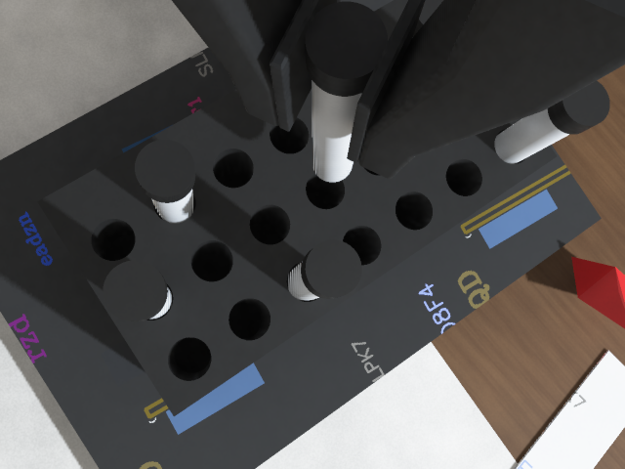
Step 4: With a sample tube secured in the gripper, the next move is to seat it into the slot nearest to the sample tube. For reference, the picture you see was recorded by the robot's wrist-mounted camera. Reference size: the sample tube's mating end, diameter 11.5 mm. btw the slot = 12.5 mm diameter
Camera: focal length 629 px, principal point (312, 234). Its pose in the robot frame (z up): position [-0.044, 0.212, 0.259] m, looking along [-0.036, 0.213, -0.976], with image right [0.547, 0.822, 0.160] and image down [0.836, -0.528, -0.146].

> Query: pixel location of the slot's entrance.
(325, 189)

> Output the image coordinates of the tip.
(332, 163)

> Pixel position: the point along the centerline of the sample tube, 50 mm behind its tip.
(339, 98)

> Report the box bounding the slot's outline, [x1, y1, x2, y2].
[305, 170, 344, 209]

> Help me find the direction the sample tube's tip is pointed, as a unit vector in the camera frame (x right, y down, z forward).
[0.00, 0.16, 0.99]

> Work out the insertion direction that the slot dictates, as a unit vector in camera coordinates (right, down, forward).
[-0.16, 0.15, 0.98]

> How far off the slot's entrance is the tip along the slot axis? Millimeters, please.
18 mm

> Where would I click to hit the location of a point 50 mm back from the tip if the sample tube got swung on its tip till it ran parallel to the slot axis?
(378, 101)

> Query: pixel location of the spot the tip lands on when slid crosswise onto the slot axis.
(336, 176)

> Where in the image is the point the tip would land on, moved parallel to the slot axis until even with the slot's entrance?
(321, 178)

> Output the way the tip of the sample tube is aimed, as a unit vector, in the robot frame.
[0.10, 0.13, -0.99]

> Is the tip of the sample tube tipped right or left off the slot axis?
right

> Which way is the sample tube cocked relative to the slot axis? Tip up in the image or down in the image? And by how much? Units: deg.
down, 1°

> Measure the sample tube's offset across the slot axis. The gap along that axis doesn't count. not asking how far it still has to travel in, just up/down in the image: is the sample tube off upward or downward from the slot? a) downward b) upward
b

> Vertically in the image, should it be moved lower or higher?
Lower

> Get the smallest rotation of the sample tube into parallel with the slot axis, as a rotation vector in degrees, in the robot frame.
[-7, 6, 0]

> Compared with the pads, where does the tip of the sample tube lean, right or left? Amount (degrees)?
0°

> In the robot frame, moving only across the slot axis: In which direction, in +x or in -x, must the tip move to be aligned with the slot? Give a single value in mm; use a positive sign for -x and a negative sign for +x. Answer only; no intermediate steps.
-4

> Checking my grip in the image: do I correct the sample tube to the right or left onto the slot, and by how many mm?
Right, 1 mm

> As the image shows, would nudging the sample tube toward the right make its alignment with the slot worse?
No
